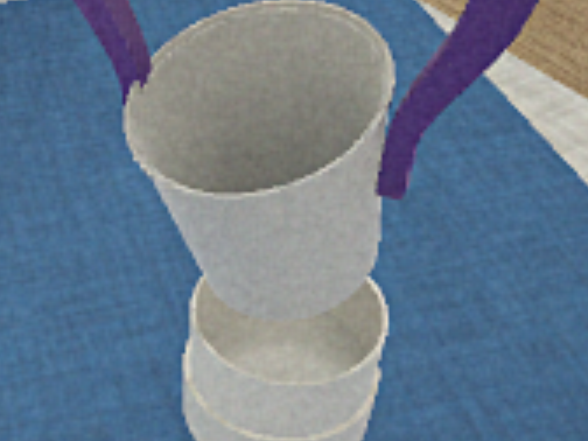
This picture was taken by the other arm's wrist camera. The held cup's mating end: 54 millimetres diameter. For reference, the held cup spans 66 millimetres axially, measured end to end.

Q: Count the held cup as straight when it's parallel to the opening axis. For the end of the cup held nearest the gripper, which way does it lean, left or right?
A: left
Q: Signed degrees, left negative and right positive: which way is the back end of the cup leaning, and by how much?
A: -12°
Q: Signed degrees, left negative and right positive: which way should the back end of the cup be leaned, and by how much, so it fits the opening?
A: +12°
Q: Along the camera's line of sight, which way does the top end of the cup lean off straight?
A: Toward the camera
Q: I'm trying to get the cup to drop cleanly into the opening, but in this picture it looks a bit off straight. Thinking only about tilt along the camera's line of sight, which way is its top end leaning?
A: Toward the camera
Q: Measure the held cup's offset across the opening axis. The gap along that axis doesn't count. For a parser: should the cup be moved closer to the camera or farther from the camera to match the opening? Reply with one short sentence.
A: It should be moved closer to the camera.
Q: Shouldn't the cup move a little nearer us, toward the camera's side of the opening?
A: Yes
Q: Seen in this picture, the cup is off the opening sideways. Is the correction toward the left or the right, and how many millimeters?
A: Toward the right, 3 mm
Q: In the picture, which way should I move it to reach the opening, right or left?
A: right
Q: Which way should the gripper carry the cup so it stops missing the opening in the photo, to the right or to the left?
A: It should carry it to the right.
